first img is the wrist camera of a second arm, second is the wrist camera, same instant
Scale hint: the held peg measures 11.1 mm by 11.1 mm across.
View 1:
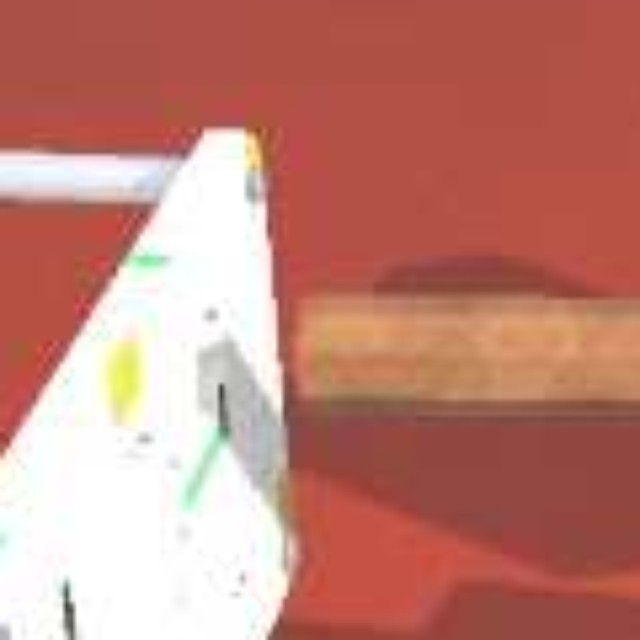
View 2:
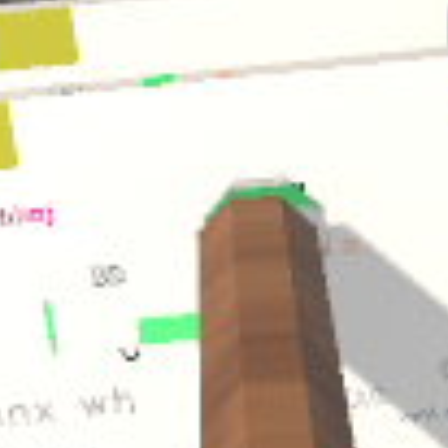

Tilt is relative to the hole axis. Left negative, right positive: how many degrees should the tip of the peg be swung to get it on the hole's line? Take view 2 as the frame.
6°
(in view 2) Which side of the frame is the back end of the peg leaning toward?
Right
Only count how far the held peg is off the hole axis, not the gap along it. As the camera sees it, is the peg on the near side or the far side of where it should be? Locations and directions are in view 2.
the near side
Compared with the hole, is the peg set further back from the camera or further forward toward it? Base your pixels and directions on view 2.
Further forward
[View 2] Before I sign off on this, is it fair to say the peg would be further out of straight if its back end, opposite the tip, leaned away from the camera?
No
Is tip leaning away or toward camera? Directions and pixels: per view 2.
away
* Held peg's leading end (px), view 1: [303, 355]
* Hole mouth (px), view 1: [210, 366]
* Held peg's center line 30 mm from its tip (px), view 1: [597, 356]
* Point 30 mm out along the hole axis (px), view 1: [498, 380]
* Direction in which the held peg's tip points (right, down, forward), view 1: [-1.00, -0.01, 0.03]
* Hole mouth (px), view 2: [268, 236]
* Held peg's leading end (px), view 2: [258, 253]
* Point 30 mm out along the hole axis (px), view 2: [243, 350]
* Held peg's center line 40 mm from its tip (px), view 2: [274, 420]
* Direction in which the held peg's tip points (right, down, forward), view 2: [-0.19, -0.33, 0.92]
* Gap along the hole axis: 10.0 mm
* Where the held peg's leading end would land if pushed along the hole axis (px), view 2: [265, 219]
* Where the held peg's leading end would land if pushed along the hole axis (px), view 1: [209, 351]
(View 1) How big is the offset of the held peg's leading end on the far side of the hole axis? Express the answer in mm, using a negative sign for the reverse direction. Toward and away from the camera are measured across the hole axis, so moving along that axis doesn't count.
-0.8
